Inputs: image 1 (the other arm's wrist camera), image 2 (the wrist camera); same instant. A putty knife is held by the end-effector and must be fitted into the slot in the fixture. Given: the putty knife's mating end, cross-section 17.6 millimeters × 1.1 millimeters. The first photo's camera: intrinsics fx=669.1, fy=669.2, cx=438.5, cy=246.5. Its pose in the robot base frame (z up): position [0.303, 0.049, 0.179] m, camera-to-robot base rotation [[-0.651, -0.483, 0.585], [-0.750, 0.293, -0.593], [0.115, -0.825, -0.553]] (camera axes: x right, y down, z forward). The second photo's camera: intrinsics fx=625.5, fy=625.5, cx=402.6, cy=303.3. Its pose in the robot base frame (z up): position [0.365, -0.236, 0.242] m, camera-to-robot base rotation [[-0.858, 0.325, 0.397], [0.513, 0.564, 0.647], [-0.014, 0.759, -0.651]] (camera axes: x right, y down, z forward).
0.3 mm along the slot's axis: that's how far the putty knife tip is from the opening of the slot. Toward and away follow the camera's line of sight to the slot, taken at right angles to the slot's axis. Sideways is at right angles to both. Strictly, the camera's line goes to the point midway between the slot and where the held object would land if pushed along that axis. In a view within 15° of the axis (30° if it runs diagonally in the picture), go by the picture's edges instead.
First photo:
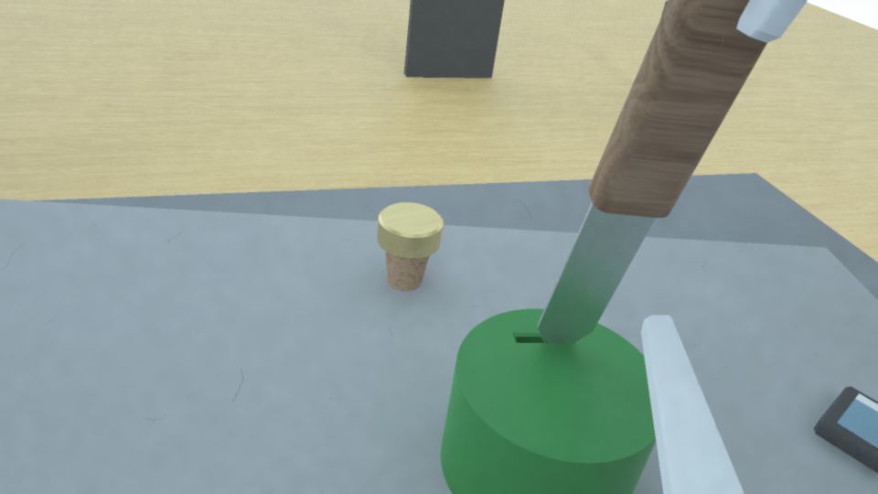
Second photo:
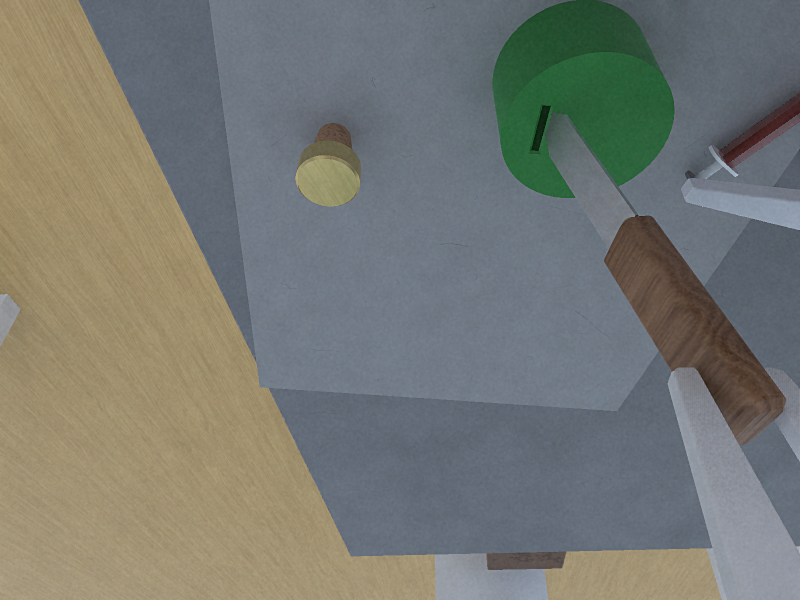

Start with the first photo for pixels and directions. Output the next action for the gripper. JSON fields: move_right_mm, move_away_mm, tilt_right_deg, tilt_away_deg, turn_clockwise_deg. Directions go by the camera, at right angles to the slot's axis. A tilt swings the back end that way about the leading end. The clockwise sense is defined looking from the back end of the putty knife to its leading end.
{"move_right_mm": -4.0, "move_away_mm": 0.9, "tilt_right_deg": -6, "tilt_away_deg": 13, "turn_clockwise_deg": -3}

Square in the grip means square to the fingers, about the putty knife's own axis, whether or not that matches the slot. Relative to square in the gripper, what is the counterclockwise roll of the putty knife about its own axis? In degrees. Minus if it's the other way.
-7

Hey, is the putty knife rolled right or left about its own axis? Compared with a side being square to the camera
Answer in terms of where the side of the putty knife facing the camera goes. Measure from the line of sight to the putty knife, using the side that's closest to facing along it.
Right
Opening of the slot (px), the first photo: (546, 338)
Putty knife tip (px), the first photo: (557, 342)
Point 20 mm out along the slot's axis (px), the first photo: (559, 288)
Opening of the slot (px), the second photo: (540, 130)
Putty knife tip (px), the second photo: (549, 123)
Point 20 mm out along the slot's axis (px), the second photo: (548, 163)
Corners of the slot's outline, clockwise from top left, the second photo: (542, 106), (551, 107), (538, 152), (531, 151)
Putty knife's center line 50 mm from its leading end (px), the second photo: (608, 211)
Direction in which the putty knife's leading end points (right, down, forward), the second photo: [-0.23, -0.74, 0.63]
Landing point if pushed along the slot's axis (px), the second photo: (549, 123)
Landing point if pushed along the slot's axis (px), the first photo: (557, 343)

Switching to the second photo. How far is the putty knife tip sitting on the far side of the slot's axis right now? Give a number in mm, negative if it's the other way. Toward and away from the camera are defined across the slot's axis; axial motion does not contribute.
-2.0
